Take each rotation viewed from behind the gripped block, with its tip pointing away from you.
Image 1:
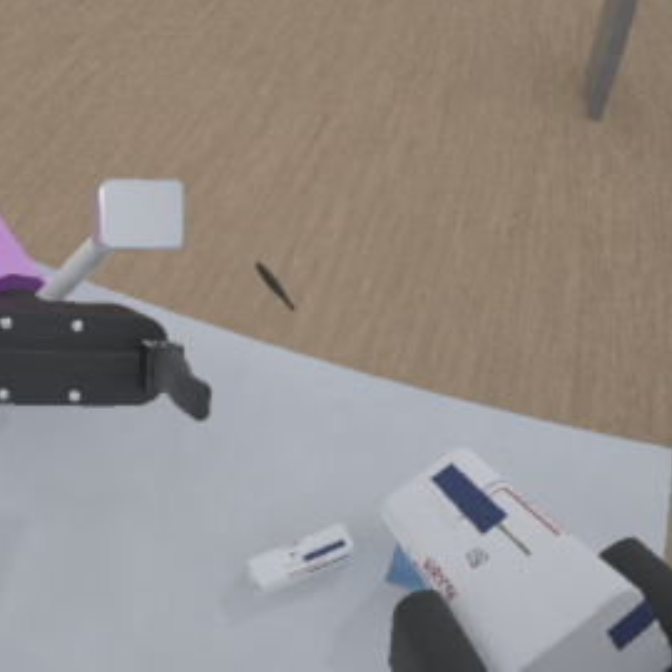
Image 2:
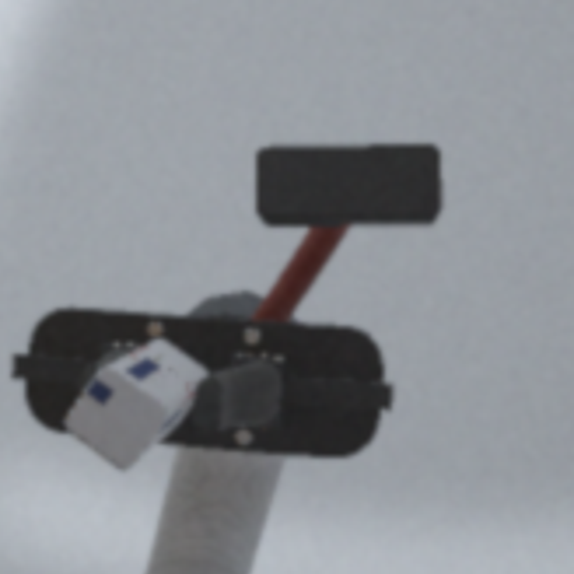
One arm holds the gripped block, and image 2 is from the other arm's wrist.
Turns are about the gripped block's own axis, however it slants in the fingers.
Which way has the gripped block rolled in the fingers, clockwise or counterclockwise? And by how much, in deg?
31 deg counterclockwise
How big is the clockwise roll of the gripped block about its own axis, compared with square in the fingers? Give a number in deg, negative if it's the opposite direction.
-31
